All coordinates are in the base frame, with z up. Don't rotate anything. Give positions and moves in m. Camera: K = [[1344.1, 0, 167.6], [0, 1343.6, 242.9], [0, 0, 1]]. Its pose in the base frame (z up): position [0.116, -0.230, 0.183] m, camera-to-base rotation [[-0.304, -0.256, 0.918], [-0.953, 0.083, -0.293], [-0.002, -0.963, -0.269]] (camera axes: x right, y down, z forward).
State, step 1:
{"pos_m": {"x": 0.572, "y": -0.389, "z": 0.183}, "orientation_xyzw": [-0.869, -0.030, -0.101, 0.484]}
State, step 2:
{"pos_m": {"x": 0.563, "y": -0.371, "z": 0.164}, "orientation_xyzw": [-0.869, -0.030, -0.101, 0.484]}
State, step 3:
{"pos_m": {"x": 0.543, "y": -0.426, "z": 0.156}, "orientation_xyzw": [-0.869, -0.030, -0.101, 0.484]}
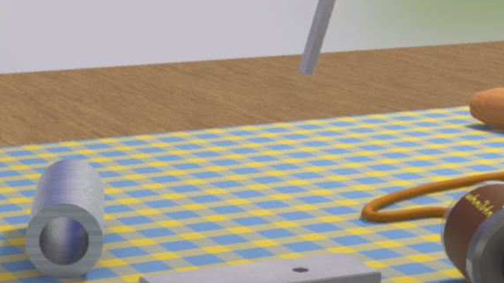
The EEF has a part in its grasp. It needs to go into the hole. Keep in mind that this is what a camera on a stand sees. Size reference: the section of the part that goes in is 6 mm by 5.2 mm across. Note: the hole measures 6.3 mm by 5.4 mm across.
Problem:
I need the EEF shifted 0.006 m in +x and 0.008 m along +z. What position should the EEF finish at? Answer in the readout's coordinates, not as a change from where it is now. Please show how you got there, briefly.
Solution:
Now at {"x": 0.543, "y": -0.426, "z": 0.156}
Move by {"x": 0.006, "y": 0.000, "z": 0.008}
x: 0.543 + 0.006 = 0.549
y: -0.426 + 0.000 = -0.426
z: 0.156 + 0.008 = 0.164
Answer: {"x": 0.549, "y": -0.426, "z": 0.164}
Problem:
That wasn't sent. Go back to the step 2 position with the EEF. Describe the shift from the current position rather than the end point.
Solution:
{"x": 0.020, "y": 0.055, "z": 0.008}
